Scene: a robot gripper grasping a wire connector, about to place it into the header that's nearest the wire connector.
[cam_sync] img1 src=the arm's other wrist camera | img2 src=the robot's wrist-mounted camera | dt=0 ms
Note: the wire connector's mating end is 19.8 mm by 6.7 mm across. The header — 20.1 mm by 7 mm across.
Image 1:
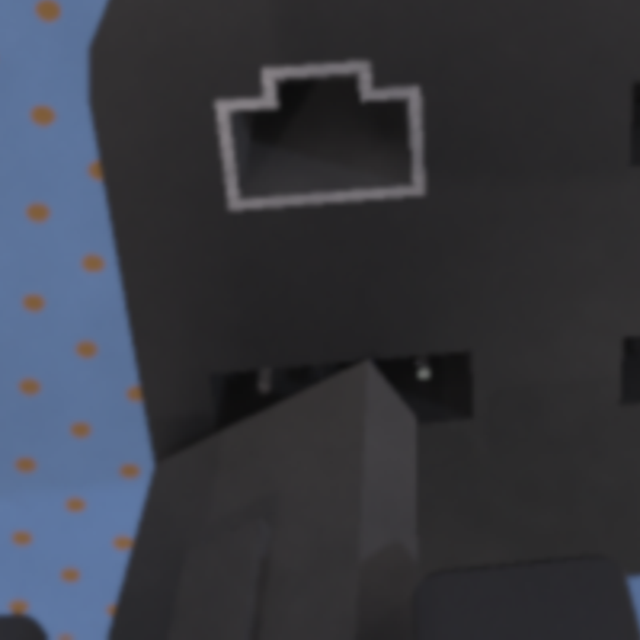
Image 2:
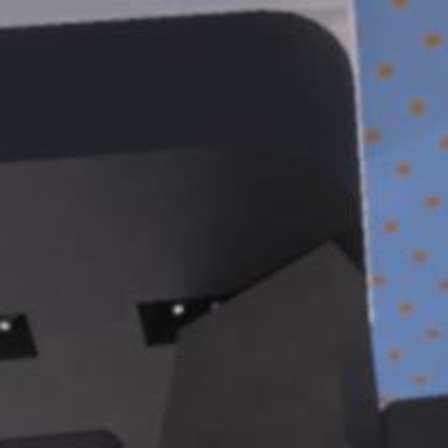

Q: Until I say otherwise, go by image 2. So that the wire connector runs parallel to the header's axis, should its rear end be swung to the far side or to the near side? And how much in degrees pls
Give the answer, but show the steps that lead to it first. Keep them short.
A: If it were straight, the wire connector would be seen about 51° from end-on
It's seen about 51° from end-on
Its rear end leans 51 - 51 = 0°
Answer: 0°

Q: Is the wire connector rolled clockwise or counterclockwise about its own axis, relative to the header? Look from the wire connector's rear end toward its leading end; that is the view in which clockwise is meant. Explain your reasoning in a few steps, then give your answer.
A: Across its leading end, its midline runs from [198, 344] to [348, 257]
Matched to the header, that would run from [180, 314] to [361, 288]
So it's rolled about 29° counterclockwise
Answer: Counterclockwise

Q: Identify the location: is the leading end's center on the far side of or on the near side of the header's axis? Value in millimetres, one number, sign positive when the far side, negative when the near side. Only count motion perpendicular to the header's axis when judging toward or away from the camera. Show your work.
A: Image 2: leading end at [272, 301], header at [232, 316]
Image 1: leading end at [283, 437], header at [344, 397]
Let g be the gap along the axis, d the offset away from image 2's camera, and s the offset to the right in image 2
s ≈ 4.2 mm
In image 2 it looks -1.7 mm out along the axis: 0.79 g + 0.61 d - 0.02 s = -1.7
In image 1 it looks 2.6 mm out along the axis: 0.75 g - 0.66 d - 0.09 s = 2.6
Solving: g = 0.8 mm, d = -3.6 mm
Answer: -3.6
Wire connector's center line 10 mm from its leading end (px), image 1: [265, 573]
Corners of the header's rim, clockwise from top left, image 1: [208, 373], [472, 350], [474, 419], [218, 443]
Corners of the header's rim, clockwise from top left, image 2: [135, 302], [319, 285], [323, 330], [146, 347]
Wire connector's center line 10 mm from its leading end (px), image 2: [269, 395]
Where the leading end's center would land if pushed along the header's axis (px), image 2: [273, 295]
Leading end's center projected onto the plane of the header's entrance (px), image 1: [284, 429]

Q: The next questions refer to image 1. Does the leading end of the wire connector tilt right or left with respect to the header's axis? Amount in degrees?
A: Right, 3°
